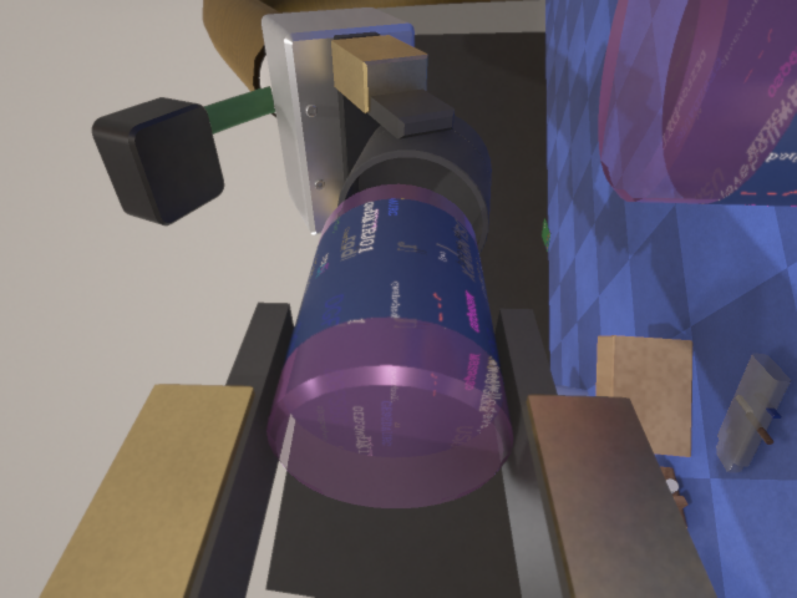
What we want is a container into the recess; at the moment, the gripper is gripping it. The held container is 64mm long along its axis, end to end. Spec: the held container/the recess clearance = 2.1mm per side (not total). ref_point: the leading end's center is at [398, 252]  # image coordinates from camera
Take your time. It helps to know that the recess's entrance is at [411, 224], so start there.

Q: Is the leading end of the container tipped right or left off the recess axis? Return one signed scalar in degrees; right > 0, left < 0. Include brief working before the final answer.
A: Leading end at [398, 252]
50 mm back along its center line: [391, 395]
If it were straight, that would be at [355, 393]
The difference has a component of 35.3 px right
At about 4.94 px/mm, that's 35.3 / 4.94 = 7.1 mm
Its back end leans asin(7.1 / 50) = 8° that way, so its leading end points left
=> -8

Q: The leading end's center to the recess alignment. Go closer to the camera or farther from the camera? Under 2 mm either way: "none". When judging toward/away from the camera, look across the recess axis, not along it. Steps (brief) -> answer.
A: Leading end at [398, 252], recess at [411, 224]
Gap along the axis ≈ 29.2 mm
Pushed straight in, it lands at [413, 202]
Its miss has a component of 21.9 px closer to the camera
Scale that way ≈ 2.56 px/mm
Offset = 21.9 / 2.56 = 8.6 mm
=> farther

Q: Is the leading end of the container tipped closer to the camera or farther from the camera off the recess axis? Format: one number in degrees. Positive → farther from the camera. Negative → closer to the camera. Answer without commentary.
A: +2

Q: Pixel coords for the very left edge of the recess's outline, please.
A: [343, 204]

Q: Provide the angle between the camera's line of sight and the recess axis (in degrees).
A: 33

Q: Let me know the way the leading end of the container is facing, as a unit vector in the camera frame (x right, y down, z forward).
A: [0.03, -0.65, 0.76]
